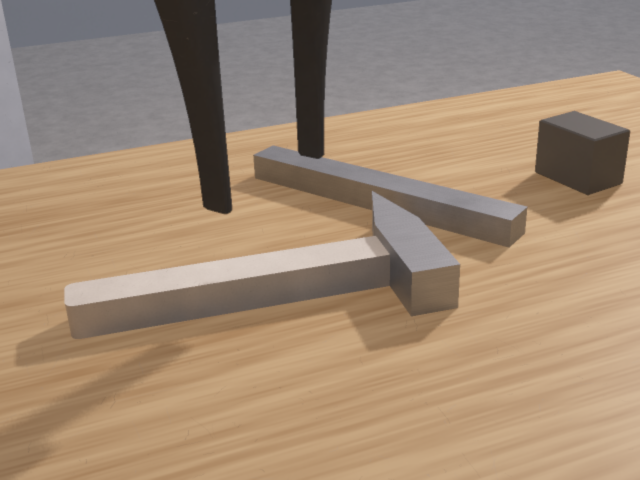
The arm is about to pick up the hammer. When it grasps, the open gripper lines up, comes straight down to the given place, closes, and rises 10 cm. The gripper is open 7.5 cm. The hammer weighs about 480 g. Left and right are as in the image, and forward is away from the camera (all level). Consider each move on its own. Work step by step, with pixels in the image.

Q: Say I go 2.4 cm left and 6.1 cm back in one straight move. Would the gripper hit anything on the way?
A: Path of the gripper's tip: (267, 181) to (205, 237)
Height above the table: 6.8 cm to 6.8 cm
Nothing is in the way.
Answer: No.

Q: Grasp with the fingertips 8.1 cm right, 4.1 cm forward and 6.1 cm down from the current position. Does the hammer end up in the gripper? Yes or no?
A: Open fingertips: (385, 273) and (444, 220)
Their height above the table: 0.7 cm
Way in: a finger hits the hammer at (393, 247).
Answer: No
